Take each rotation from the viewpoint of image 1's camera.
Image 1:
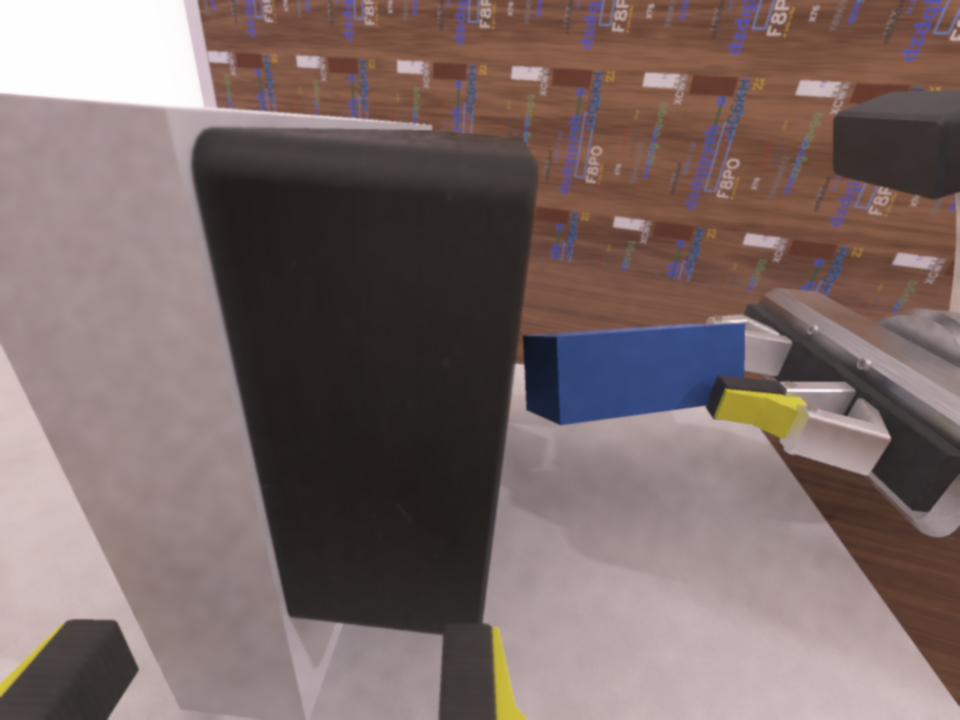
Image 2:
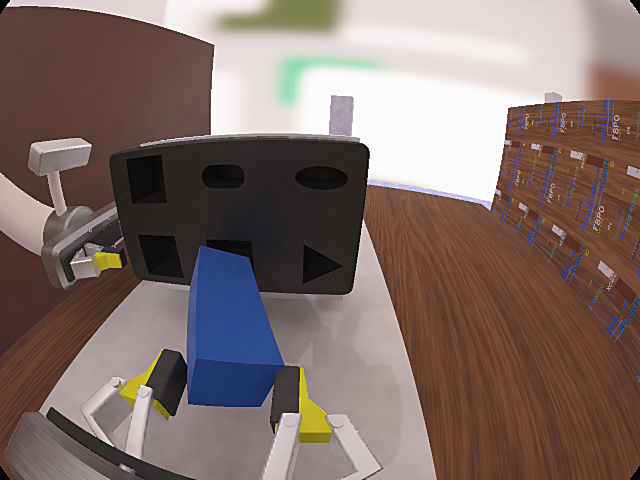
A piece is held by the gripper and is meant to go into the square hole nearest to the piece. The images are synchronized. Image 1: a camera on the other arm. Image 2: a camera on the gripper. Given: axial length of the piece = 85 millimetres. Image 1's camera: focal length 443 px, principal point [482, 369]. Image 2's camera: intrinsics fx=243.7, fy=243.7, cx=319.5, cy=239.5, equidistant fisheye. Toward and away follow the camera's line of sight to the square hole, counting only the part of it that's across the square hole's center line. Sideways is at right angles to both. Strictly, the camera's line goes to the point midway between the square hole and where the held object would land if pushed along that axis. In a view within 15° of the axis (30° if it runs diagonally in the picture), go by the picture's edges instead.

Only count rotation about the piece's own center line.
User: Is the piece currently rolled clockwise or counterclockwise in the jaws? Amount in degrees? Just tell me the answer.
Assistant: 23° counterclockwise

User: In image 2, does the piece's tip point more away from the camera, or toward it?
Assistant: Away

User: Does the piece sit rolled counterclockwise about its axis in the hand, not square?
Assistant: Yes
